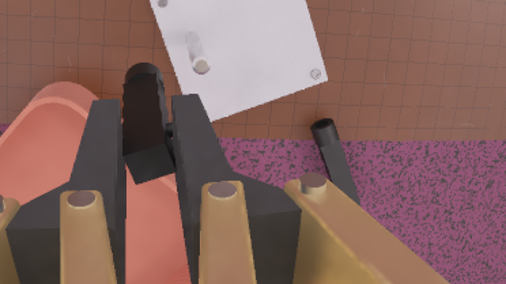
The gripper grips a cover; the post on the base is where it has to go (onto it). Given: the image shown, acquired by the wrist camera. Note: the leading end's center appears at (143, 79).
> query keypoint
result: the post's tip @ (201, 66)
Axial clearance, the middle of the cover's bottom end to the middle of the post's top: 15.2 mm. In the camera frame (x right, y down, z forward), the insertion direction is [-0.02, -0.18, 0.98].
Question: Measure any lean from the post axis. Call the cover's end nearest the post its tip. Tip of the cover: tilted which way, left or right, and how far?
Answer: 3° to the left
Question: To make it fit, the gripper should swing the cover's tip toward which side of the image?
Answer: Right
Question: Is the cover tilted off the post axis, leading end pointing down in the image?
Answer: no
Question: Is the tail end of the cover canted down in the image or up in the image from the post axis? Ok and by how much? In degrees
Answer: down, 8°
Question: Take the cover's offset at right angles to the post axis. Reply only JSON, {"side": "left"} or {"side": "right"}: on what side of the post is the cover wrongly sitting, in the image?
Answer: {"side": "left"}
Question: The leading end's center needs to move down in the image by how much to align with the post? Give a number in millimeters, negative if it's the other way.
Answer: -1.1
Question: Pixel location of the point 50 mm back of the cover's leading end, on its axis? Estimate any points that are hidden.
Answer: (149, 161)
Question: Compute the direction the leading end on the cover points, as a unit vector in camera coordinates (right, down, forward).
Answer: [-0.08, -0.31, 0.95]
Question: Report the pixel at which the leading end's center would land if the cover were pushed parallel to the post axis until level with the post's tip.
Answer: (145, 69)
